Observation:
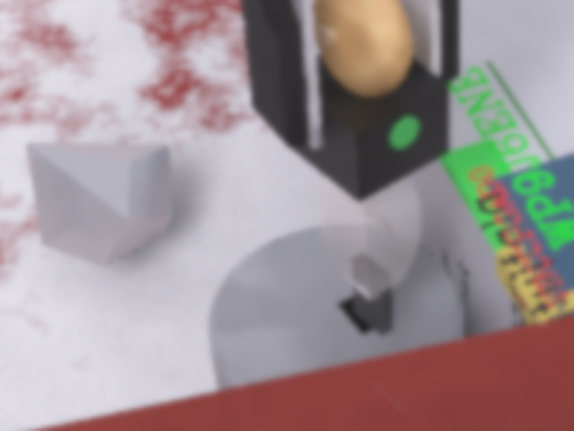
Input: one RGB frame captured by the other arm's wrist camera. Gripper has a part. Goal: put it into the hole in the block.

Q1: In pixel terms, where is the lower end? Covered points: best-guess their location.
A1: (374, 322)
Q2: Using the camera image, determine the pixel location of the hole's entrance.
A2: (358, 315)
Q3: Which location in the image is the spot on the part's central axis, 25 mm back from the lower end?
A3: (368, 185)
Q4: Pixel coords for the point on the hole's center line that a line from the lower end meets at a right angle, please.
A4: (357, 313)
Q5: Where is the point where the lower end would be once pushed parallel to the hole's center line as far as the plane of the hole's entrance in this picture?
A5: (374, 323)
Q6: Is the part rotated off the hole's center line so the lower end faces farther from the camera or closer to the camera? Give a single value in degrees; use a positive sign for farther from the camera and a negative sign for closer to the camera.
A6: -4
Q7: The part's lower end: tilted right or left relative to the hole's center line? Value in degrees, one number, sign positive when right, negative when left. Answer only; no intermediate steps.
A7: -1
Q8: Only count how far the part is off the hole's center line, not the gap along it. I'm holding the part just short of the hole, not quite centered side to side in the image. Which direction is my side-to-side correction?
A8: Leftward.
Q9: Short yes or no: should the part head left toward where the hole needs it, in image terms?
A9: Yes
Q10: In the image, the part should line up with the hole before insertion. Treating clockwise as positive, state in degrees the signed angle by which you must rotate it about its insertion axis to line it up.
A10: +8°
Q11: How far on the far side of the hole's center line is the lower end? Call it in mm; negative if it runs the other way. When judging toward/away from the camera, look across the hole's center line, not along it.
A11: -1.7
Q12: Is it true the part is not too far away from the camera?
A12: Yes
